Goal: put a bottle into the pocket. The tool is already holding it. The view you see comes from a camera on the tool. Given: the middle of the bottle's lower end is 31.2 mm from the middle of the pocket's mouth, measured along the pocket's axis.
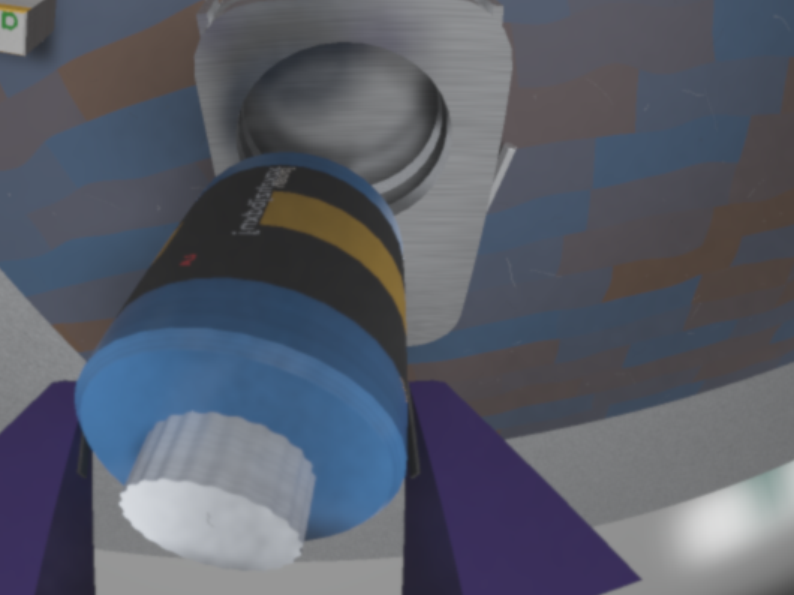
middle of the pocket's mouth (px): (344, 144)
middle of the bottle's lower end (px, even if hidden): (293, 251)
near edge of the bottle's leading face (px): (292, 157)
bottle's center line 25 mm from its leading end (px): (276, 311)
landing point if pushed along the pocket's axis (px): (297, 180)
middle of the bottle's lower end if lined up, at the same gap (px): (350, 213)
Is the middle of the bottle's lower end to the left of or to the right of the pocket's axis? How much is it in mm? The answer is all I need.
14 mm left
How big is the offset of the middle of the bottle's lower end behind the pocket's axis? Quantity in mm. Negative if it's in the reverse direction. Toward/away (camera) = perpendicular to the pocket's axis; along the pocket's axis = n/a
13
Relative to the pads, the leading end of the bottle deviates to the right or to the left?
right
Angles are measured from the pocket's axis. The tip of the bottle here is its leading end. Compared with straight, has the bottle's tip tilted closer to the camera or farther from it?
Farther from the camera.
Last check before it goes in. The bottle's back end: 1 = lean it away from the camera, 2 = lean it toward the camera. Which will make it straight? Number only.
1
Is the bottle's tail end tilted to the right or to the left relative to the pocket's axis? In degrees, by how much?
6° left
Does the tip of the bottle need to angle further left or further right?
Further left
